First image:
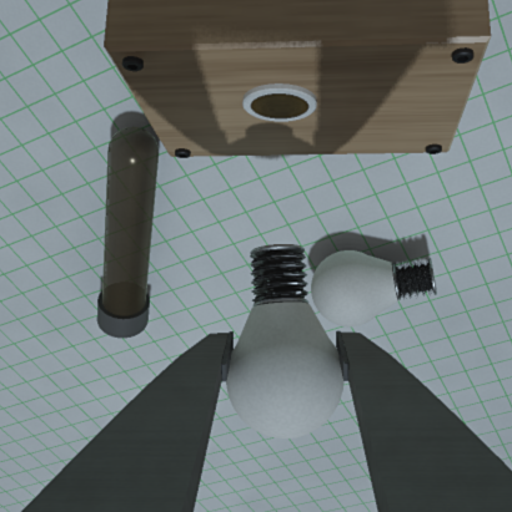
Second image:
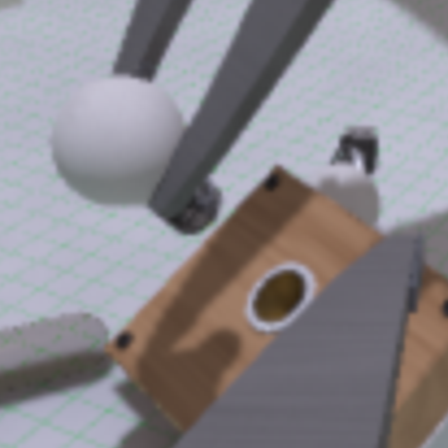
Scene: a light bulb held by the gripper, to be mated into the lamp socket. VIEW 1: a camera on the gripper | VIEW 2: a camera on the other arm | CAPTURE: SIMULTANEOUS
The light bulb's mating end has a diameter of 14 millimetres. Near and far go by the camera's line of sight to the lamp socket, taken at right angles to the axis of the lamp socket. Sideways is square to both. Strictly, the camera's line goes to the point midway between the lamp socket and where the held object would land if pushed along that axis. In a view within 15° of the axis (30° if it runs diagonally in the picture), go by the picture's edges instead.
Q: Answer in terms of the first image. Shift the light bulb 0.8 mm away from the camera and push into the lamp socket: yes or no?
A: No. Tilt the light bulb's rear end 4° left and 3° toward the camera, pivoting on its leading end. Then make that move, and push it straight in.
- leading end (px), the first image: (277, 249)
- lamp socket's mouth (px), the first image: (279, 106)
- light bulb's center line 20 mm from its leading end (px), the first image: (282, 331)
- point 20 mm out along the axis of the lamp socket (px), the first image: (278, 178)
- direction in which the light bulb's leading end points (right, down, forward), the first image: [-0.06, -0.97, 0.25]
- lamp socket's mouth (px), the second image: (279, 296)
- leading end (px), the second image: (198, 210)
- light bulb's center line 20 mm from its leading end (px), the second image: (149, 166)
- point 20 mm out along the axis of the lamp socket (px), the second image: (238, 255)
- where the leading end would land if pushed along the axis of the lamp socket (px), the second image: (281, 293)
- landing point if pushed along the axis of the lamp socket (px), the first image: (279, 105)
